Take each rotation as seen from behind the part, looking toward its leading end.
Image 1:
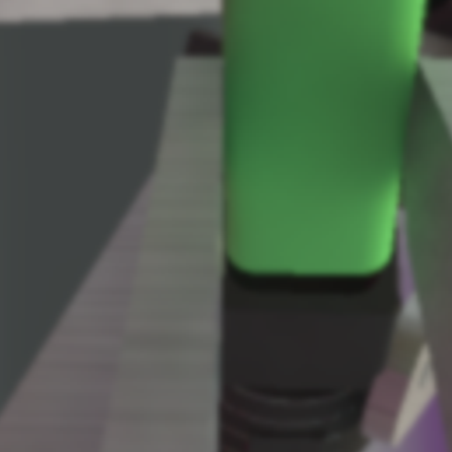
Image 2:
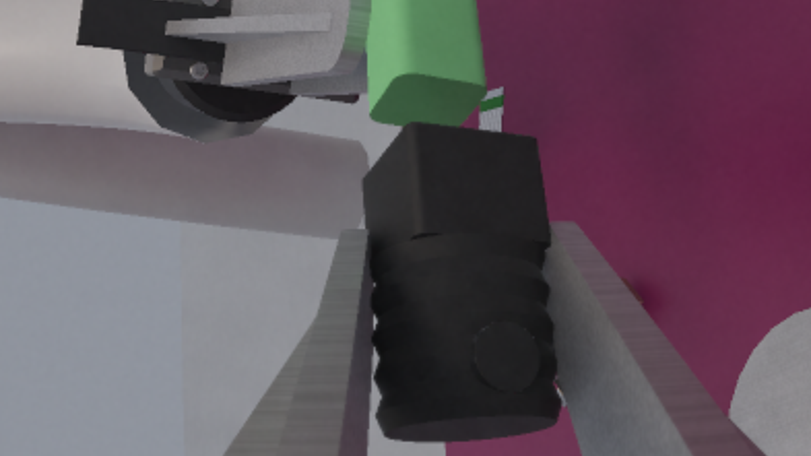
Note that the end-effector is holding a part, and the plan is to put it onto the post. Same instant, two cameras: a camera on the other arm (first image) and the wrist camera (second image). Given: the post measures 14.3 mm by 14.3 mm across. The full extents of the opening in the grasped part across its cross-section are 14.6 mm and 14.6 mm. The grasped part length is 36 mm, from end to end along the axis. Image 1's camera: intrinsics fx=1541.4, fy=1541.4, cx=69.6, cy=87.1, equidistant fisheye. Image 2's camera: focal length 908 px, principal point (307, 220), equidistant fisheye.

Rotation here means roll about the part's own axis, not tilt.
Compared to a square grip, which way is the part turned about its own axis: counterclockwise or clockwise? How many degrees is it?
clockwise, 22 degrees

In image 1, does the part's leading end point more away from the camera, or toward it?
toward
